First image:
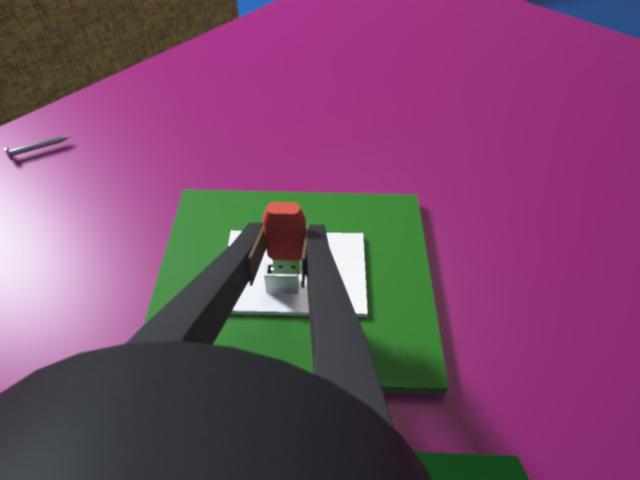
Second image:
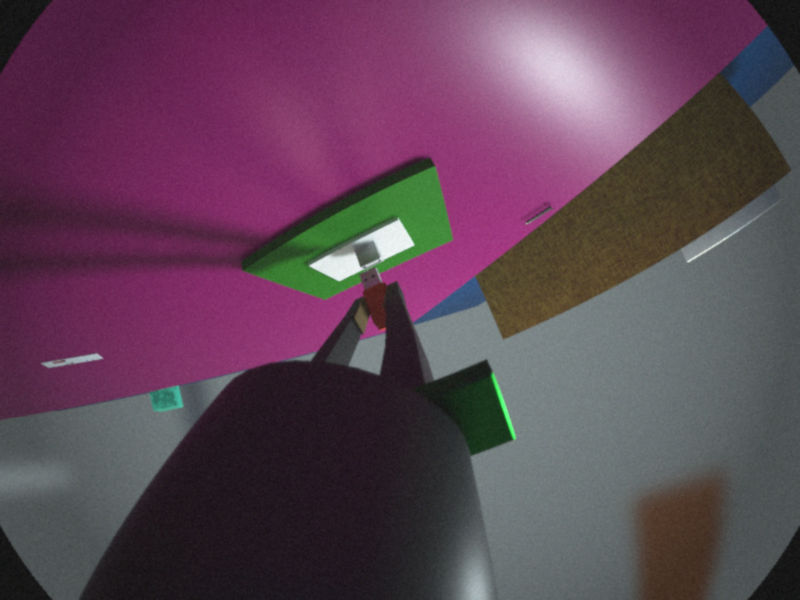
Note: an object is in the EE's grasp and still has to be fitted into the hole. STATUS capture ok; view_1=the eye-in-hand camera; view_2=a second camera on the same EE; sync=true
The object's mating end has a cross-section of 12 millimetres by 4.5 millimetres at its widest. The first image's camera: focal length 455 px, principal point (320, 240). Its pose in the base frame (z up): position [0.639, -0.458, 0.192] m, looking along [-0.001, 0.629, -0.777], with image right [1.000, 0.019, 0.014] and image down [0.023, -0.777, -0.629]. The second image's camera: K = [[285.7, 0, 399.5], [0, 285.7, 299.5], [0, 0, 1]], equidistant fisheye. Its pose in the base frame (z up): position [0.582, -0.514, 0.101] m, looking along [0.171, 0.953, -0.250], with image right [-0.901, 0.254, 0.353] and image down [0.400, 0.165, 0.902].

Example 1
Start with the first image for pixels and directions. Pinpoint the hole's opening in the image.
(281, 269)
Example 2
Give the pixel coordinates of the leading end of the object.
(287, 270)
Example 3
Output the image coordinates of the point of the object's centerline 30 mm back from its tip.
(284, 225)
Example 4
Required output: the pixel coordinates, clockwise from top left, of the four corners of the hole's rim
(267, 264), (295, 265), (294, 274), (266, 273)
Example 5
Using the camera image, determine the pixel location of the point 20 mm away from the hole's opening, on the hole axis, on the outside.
(278, 241)
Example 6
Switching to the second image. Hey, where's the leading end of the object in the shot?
(368, 271)
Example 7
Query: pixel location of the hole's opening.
(372, 264)
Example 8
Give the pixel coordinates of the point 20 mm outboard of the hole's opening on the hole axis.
(381, 290)
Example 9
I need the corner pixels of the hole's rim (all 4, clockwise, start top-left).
(362, 267), (379, 259), (381, 261), (365, 269)
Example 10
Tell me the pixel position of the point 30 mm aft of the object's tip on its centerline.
(383, 312)
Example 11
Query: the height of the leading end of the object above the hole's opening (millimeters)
5.1 mm
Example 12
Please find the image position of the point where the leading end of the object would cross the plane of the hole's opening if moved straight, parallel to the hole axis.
(365, 264)
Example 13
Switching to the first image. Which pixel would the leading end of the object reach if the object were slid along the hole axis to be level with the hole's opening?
(288, 276)
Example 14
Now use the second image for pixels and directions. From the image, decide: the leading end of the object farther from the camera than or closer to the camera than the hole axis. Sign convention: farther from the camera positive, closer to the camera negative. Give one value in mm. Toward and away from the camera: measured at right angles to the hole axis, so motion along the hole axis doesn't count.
-3.0
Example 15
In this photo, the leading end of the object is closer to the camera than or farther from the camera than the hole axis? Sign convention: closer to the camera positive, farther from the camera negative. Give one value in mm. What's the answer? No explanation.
3.0
